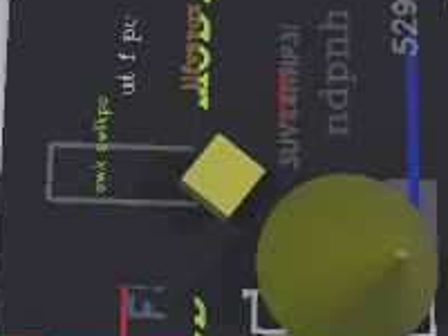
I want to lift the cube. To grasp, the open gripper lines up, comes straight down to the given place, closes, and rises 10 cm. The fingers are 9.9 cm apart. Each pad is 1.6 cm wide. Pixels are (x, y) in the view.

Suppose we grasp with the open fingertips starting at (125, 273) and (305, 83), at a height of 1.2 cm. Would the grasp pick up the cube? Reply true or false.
true
